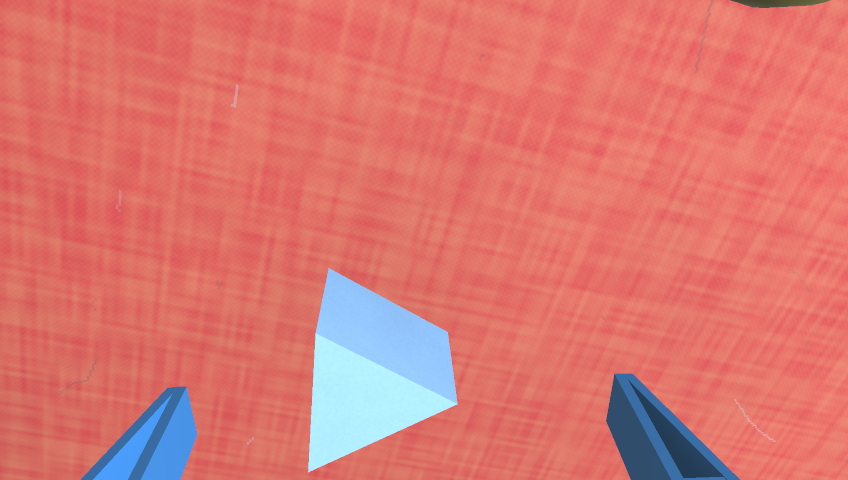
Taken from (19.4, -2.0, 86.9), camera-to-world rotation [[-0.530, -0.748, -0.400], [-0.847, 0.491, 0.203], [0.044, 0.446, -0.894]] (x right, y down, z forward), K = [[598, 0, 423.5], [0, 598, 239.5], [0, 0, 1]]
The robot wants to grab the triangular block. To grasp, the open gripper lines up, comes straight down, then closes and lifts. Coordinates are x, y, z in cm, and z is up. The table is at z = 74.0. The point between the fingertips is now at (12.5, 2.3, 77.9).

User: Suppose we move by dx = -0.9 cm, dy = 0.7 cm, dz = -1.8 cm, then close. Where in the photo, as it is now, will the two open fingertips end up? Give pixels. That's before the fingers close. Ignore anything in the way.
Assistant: (219, 394) and (572, 384)

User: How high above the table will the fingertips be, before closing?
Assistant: 2.0 cm

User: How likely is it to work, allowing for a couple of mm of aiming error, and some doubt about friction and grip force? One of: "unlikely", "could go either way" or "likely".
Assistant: likely

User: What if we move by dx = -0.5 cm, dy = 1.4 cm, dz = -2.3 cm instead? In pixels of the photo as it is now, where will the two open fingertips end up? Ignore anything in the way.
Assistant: (189, 382) and (533, 371)

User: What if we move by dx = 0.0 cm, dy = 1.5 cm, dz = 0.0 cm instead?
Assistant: (134, 443) and (544, 429)

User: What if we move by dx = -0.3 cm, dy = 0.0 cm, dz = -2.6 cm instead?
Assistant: (235, 342) and (581, 333)
